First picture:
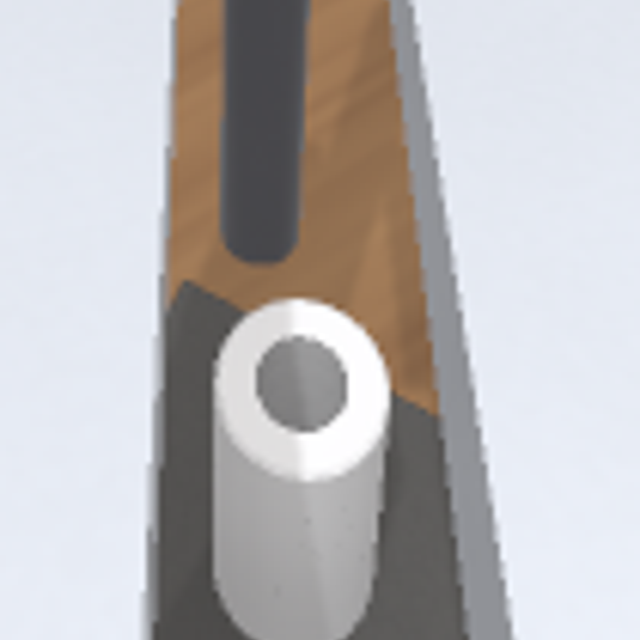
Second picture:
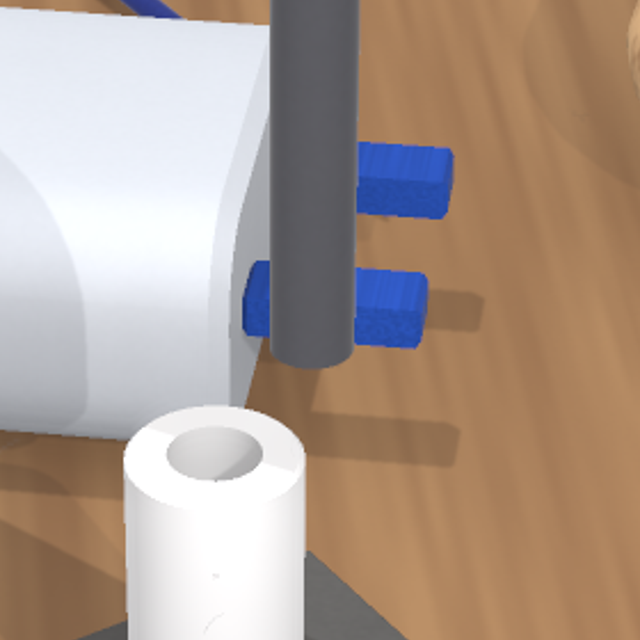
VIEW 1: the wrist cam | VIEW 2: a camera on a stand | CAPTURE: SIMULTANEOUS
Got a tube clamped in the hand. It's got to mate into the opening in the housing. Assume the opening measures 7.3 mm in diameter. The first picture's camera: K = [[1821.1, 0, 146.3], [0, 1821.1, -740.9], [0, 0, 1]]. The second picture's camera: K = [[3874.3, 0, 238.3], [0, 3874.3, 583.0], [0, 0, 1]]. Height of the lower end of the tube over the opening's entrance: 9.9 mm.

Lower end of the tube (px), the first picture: (259, 227)
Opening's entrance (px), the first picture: (301, 383)
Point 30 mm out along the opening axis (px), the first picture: (314, 142)
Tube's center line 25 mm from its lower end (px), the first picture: (265, 17)
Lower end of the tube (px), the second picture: (311, 345)
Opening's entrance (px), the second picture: (214, 453)
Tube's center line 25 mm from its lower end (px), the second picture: (314, 45)
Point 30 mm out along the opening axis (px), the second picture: (211, 104)
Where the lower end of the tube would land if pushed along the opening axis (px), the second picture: (310, 455)
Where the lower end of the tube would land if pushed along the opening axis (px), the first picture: (257, 300)

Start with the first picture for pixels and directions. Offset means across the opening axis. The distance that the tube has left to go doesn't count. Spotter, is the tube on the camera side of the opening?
No

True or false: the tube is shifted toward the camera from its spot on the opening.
False
